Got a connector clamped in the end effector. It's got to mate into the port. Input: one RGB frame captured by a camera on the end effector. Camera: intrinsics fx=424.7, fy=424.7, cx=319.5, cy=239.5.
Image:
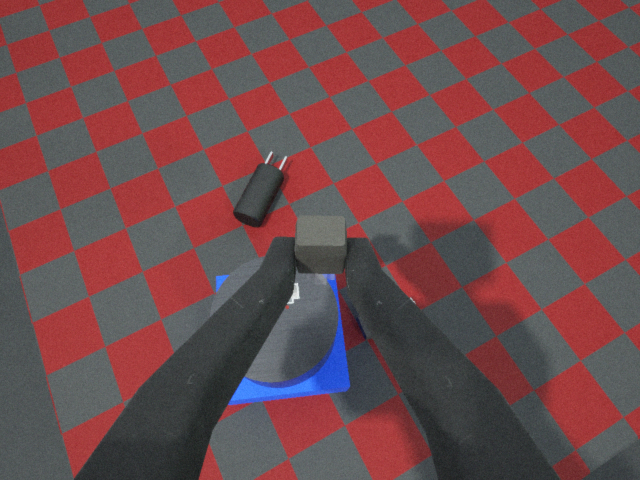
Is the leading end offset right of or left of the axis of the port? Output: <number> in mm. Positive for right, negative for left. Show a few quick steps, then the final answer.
Leading end at (320, 272), port at (286, 292)
Gap along the axis ≈ 60.2 mm
Pushed straight in, it lands at (320, 309)
Its miss has a component of 31.8 px right
Scale that way ≈ 1.81 px/mm
Offset = 31.8 / 1.81 = 17.6 mm
So: 17.6

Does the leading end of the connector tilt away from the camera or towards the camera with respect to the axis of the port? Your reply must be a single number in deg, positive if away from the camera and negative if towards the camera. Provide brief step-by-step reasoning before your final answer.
Leading end at (320, 272)
30 mm back along its center line: (320, 243)
If it were straight, that would be at (320, 243)
The difference has a component of 0.0 px away from the camera
At about 2.61 px/mm, that's 0.0 / 2.61 = 0.0 mm
Its top leans asin(0.0 / 30) = 0° that way
So: 0

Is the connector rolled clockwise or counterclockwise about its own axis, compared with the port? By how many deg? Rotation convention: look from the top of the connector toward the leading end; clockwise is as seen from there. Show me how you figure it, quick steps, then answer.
Across its leading end, its midline runs from (306, 272) to (334, 272)
Matched to the port, that would run from (306, 273) to (334, 270)
So it's rolled about 7° clockwise
So: 7 degrees clockwise

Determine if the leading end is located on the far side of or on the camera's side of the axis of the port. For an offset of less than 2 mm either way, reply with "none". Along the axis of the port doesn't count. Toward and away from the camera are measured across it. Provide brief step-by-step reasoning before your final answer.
Leading end at (320, 272), port at (286, 292)
Gap along the axis ≈ 60.2 mm
Pushed straight in, it lands at (320, 309)
Its miss has a component of 21.3 px towards the camera
Scale that way ≈ 1.76 px/mm
Offset = 21.3 / 1.76 = 12.1 mm
So: Camera's side
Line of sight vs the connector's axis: 19 degrees
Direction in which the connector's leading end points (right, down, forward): [0.00, 0.40, 0.91]
